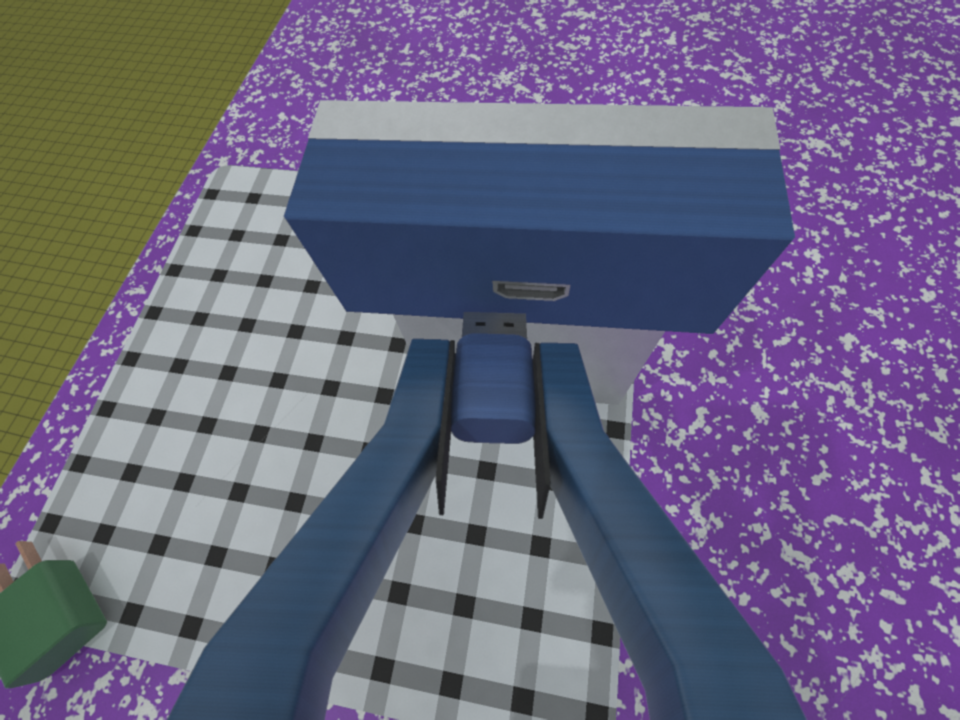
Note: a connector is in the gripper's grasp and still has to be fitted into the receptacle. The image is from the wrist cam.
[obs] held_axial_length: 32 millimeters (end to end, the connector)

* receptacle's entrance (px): [530, 291]
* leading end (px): [494, 319]
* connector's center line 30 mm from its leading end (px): [493, 424]
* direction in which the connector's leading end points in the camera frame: [0.03, -0.71, 0.71]
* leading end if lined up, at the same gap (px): [529, 306]
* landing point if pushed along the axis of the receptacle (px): [495, 304]
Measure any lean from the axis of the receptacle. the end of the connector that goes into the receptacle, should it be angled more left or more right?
right
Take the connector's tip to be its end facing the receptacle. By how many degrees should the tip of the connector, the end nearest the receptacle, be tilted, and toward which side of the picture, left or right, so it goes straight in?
4° to the right
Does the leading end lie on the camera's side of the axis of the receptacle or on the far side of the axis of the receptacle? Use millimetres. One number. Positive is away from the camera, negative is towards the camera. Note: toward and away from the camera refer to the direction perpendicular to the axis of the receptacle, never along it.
7
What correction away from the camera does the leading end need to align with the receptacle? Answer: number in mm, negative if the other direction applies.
-7
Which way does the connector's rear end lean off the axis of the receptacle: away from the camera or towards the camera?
towards
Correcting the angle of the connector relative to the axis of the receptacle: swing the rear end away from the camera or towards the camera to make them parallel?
away
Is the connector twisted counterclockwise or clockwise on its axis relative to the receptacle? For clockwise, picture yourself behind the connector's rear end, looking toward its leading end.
clockwise
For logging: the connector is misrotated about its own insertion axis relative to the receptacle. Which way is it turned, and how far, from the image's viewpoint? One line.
clockwise 3 degrees
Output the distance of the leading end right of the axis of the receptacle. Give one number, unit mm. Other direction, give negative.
-7
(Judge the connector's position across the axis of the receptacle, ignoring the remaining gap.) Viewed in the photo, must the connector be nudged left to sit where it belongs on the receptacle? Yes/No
No
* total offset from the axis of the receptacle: 10 mm
